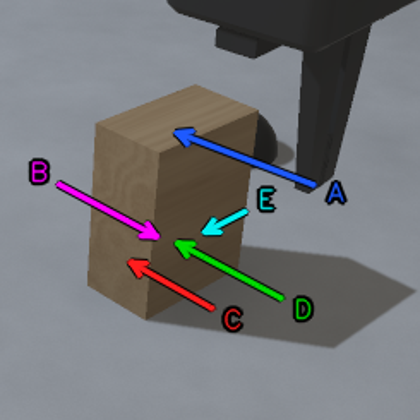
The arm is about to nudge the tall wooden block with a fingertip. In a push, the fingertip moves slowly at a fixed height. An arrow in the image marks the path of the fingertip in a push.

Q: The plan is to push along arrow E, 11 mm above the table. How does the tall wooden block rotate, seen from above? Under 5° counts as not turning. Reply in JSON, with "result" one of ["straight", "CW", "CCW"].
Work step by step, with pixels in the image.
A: The push goes from (245, 211) to (204, 232).
In the image, it goes mostly left.
The center of mass is at (170, 199). Projected to the push's height, it's at (166, 252).
The push's line passes through the center of mass.
Pushing left, through the center of mass, slides it with almost no turn.
Answer: {"result": "straight"}
